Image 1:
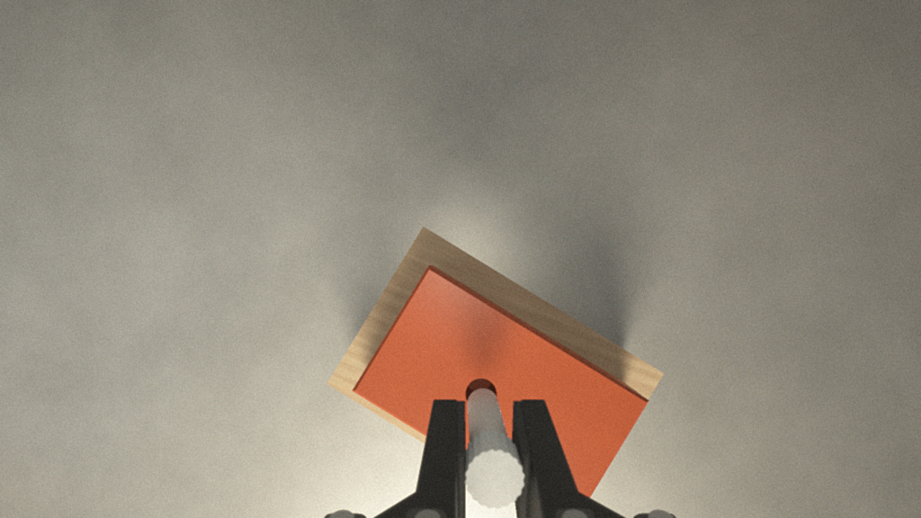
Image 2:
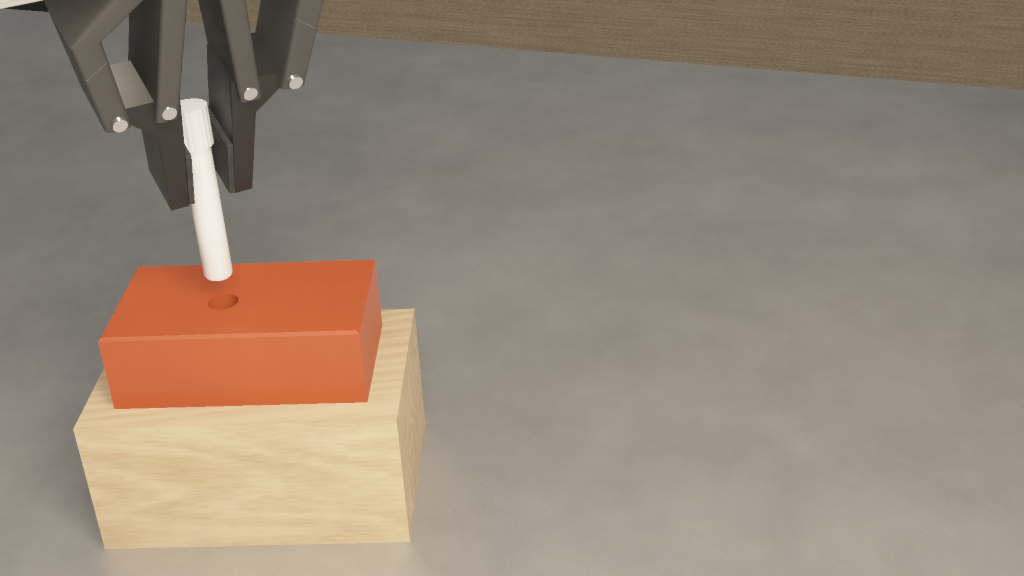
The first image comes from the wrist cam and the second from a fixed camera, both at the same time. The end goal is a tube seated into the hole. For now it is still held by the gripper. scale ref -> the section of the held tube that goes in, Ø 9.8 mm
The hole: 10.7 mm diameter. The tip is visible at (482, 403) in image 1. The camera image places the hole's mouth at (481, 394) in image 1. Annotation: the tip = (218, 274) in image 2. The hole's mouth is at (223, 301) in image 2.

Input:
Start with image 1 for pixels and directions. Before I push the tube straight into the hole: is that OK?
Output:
Yes. It's lined up and straight, so guide it straight in.
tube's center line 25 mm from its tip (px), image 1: (486, 425)
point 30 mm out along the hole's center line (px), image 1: (485, 418)
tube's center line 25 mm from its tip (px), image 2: (207, 210)
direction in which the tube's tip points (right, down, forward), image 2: [0.05, 0.86, 0.51]
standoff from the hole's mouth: 11.0 mm
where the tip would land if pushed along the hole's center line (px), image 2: (223, 301)
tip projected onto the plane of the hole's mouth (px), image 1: (481, 394)
